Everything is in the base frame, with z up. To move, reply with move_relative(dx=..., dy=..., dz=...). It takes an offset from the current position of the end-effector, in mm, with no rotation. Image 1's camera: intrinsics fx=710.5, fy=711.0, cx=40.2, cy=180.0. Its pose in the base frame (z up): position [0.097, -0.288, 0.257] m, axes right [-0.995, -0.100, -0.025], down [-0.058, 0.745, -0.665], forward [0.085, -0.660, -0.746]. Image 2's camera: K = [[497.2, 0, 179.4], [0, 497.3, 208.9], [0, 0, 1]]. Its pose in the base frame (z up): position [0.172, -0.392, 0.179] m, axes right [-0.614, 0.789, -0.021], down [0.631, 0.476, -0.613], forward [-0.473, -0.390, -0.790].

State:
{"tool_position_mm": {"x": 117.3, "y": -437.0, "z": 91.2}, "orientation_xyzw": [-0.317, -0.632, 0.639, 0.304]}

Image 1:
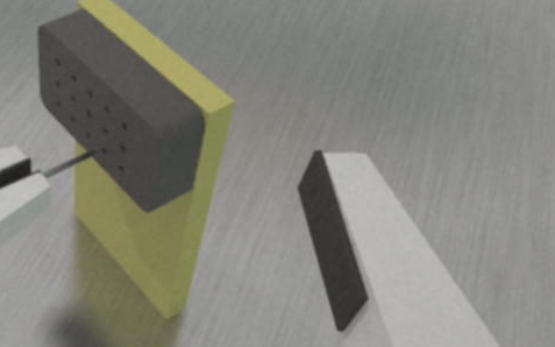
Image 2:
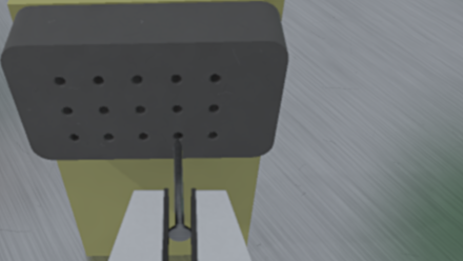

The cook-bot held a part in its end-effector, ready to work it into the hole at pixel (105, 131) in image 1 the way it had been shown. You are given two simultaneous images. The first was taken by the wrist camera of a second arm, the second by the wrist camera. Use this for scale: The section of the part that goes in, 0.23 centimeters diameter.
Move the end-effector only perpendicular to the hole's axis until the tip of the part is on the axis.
move_relative(dx=-0.1, dy=0.1, dz=7.2)
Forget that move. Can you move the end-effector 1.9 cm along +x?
move_relative(dx=19.0, dy=0.0, dz=0.0)
